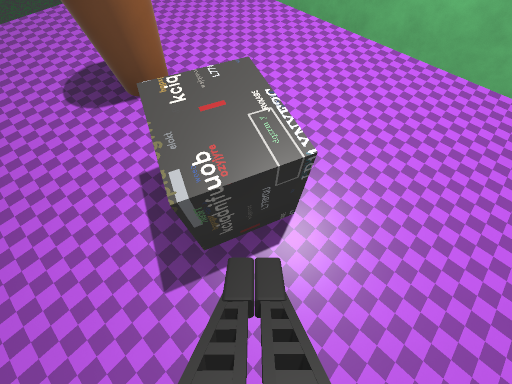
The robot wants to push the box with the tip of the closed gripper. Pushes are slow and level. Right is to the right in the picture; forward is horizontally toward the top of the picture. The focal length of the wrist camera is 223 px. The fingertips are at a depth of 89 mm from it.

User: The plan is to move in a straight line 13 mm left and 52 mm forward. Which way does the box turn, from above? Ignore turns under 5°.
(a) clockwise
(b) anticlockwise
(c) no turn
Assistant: c

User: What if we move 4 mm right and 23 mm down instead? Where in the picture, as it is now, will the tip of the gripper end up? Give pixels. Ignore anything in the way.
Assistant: (262, 275)

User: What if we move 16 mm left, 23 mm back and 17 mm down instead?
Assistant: (214, 330)
